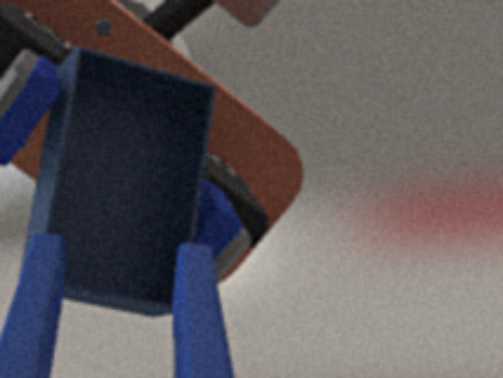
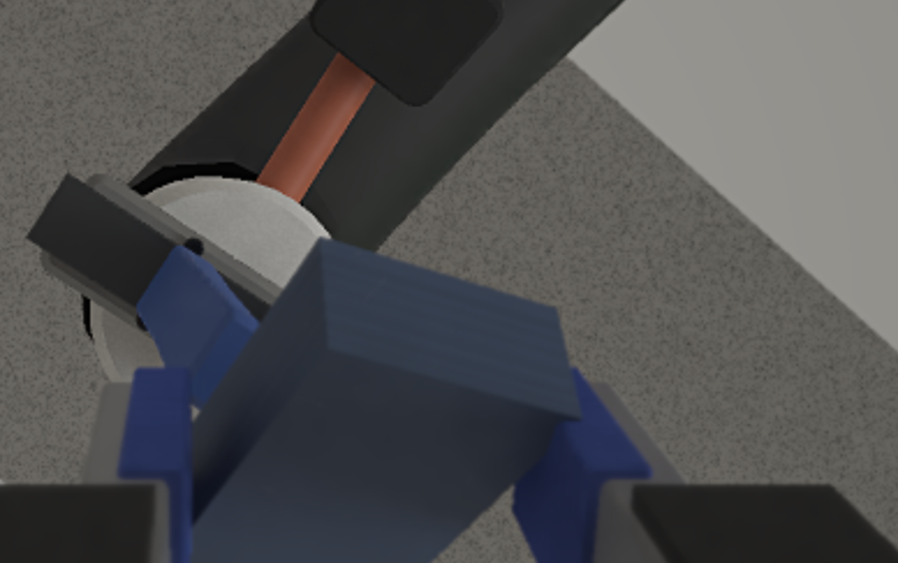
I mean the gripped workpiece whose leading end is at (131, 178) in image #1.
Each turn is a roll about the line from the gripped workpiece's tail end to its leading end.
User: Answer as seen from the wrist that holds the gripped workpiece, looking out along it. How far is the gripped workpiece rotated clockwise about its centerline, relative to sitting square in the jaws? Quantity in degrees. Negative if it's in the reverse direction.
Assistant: 23
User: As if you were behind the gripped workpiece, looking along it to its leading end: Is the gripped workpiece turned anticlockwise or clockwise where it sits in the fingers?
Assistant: clockwise
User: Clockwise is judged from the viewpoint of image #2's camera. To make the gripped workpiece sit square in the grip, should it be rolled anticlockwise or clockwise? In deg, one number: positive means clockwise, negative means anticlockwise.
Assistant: -23
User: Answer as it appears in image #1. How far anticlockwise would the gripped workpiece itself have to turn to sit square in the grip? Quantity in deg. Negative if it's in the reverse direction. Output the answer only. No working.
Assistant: -23
